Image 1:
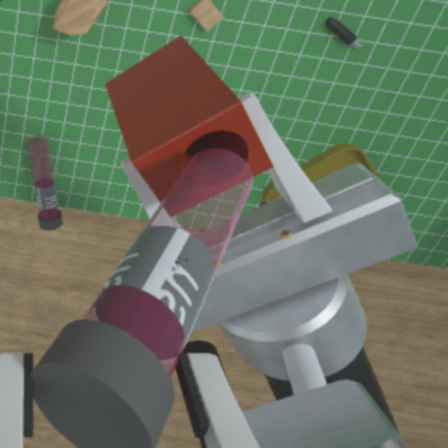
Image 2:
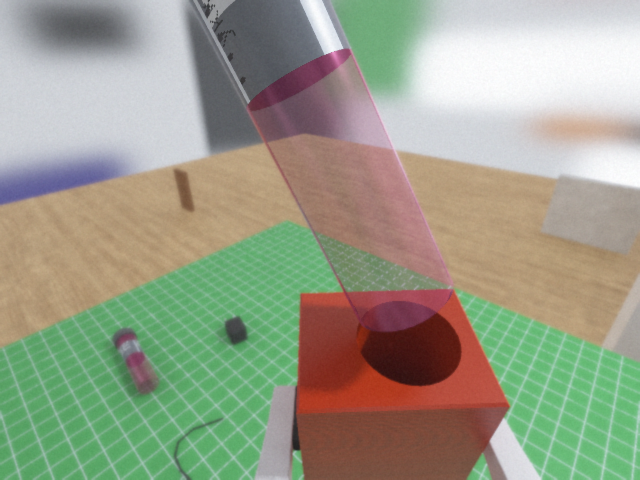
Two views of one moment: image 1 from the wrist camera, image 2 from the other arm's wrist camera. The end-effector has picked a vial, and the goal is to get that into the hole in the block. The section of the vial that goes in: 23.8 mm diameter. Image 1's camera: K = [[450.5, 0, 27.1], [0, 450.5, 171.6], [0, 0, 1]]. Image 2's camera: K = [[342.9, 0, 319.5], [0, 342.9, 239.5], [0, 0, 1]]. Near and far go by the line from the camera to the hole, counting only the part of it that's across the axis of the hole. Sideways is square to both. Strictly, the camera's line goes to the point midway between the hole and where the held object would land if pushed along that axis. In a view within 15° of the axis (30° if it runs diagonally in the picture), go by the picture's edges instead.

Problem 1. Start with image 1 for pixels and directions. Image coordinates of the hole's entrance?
(214, 159)
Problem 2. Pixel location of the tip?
(219, 175)
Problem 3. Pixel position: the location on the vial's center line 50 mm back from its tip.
(177, 251)
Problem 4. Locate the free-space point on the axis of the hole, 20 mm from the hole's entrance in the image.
(233, 188)
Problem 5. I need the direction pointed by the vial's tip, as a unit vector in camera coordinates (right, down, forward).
[0.55, -0.45, 0.70]
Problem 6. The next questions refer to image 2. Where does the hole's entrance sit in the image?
(407, 338)
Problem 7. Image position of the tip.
(405, 302)
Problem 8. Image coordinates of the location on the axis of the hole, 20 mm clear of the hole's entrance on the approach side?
(419, 281)
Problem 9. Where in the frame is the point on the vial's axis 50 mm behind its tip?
(308, 102)
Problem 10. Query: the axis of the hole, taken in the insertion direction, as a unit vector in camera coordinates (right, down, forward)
[0.02, 0.80, 0.59]
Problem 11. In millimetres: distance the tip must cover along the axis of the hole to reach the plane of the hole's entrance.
12 mm
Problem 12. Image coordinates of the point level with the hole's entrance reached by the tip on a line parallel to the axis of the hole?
(399, 334)
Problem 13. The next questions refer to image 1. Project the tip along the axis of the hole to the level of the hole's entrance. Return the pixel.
(208, 158)
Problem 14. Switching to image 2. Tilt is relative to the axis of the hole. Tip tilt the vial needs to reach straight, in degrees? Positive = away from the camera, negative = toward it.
+10.2°
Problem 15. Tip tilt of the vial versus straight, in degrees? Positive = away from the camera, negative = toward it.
-10.2°
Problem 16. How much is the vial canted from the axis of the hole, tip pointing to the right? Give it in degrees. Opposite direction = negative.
31.4
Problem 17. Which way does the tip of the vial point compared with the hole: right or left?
Right
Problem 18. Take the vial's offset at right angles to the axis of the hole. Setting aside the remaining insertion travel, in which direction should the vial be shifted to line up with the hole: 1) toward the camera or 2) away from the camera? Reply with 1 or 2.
1
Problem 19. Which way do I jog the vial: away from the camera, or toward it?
toward
